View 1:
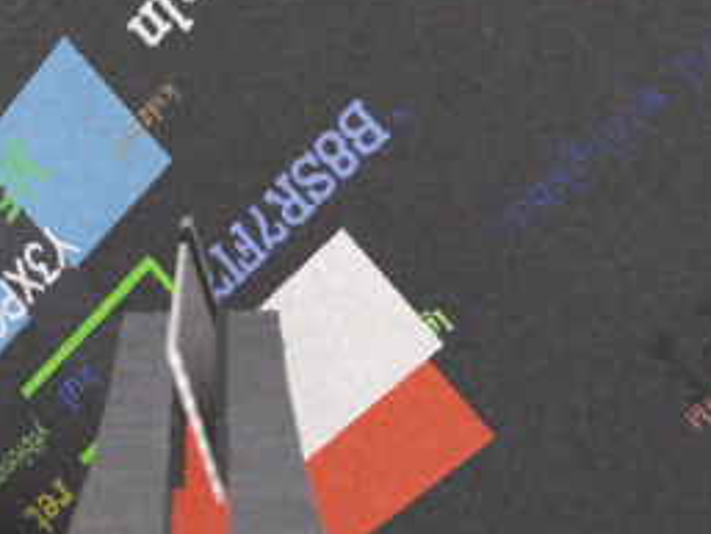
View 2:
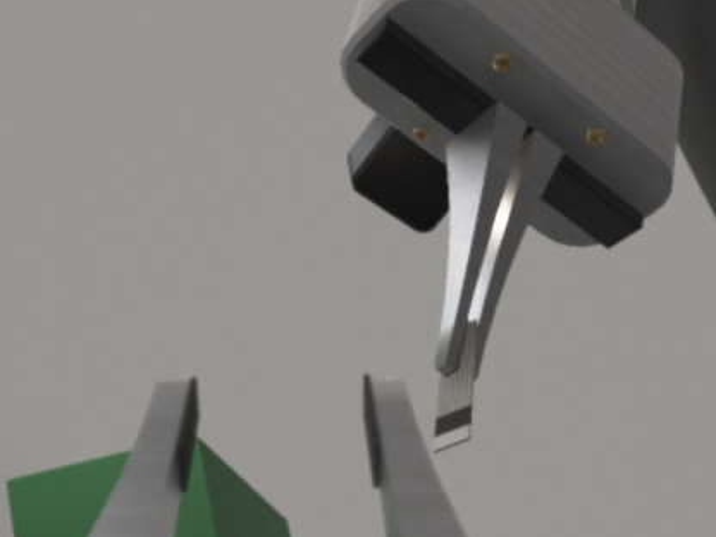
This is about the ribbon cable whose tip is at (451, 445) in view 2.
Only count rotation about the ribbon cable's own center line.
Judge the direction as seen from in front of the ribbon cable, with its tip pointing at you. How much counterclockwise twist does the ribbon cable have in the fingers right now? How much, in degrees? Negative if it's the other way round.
-16
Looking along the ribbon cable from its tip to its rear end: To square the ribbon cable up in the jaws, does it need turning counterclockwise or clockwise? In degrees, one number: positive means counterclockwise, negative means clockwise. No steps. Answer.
16
